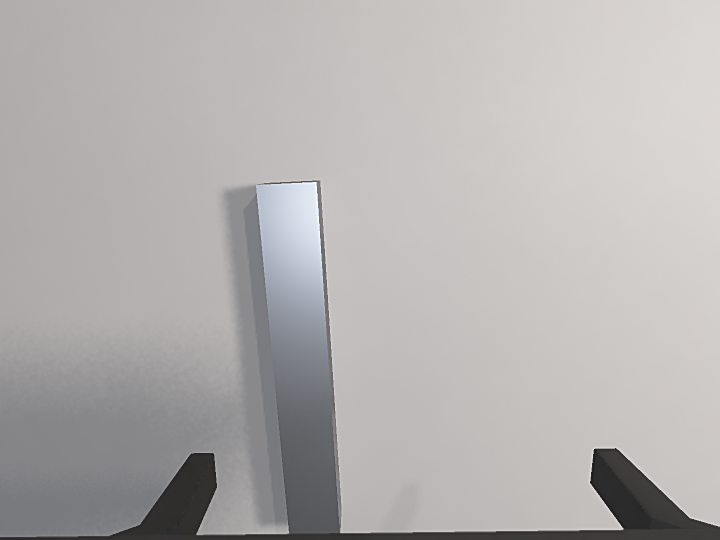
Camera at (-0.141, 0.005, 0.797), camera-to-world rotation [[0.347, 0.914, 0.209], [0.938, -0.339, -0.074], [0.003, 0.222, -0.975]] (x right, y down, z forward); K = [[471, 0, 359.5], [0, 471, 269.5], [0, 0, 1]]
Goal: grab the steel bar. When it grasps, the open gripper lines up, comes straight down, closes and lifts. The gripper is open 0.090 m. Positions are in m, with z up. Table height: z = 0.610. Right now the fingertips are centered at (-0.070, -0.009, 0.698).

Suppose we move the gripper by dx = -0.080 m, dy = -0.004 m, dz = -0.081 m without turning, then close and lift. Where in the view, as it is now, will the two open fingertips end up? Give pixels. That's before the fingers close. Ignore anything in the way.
(182, 159) and (423, 156)

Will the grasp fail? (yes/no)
yes
